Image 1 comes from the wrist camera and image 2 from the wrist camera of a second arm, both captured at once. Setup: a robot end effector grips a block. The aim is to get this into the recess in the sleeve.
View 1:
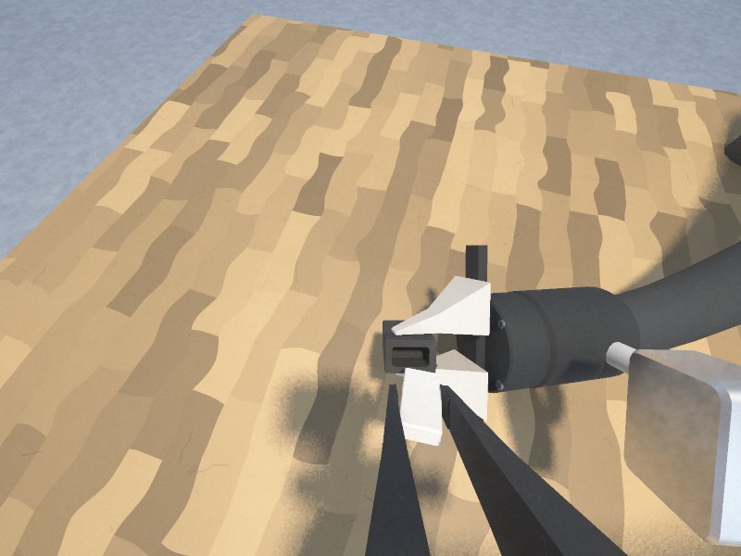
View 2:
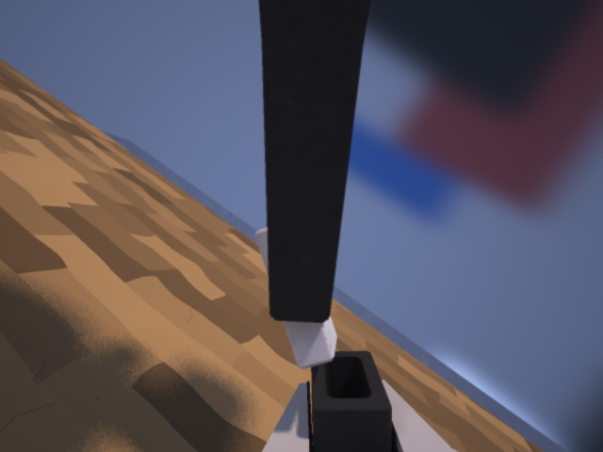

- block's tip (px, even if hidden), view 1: (421, 376)
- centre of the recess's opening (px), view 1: (410, 357)
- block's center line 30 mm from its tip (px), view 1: (419, 426)
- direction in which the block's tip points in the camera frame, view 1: [0.20, -0.40, 0.90]
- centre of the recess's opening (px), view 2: (345, 375)
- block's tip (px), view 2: (320, 353)
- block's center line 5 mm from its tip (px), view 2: (313, 334)
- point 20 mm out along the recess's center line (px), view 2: (344, 304)
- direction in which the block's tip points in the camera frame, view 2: [0.32, 0.94, -0.09]
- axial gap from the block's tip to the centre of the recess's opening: 8.8 mm
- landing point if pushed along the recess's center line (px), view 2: (321, 385)
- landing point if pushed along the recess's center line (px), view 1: (419, 369)

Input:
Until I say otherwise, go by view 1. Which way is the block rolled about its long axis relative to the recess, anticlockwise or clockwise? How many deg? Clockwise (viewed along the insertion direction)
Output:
clockwise, 6 degrees

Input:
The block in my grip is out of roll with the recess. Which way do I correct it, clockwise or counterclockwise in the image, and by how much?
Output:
Counterclockwise, by 6°.

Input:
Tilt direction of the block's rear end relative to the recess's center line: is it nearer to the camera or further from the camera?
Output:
further

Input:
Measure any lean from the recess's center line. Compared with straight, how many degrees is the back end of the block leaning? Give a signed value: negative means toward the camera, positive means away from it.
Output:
+13°

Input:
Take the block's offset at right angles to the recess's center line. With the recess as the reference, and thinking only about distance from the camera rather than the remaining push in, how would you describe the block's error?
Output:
Further from the camera than the target

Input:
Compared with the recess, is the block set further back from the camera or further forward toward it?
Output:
Further back

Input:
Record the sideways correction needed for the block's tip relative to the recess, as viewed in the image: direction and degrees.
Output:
Left, 16°

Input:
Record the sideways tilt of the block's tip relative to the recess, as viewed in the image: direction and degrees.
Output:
Right, 16°

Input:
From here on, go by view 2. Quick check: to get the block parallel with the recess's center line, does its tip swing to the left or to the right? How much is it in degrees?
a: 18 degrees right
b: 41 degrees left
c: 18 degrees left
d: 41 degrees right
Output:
c

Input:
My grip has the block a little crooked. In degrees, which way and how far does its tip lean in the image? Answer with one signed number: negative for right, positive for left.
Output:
-18°

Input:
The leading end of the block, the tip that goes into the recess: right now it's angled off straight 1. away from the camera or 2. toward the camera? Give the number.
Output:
2

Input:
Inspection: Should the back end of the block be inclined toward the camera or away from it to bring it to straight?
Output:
The back end should be inclined 10° toward the camera.
